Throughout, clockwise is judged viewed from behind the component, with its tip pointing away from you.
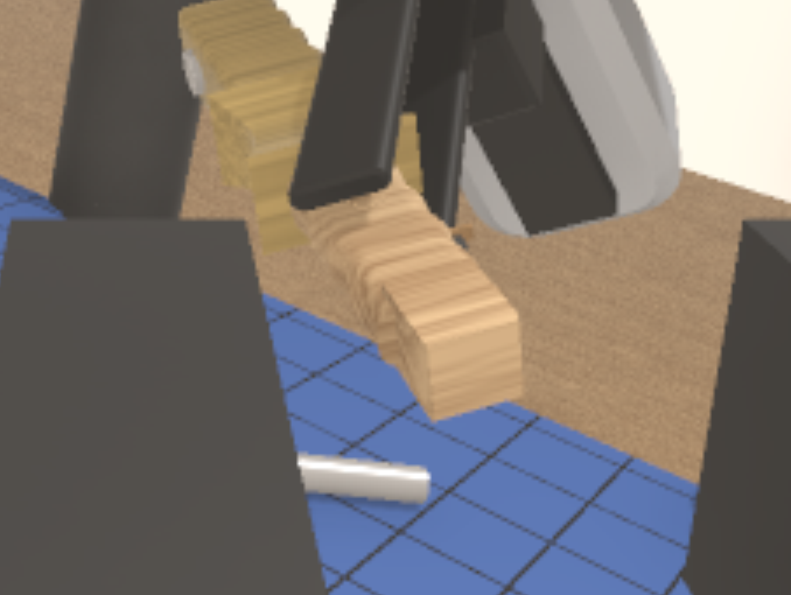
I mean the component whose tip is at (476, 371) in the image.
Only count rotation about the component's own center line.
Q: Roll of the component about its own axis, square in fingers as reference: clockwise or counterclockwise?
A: Counterclockwise
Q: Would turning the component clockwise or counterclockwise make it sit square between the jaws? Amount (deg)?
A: 20° clockwise
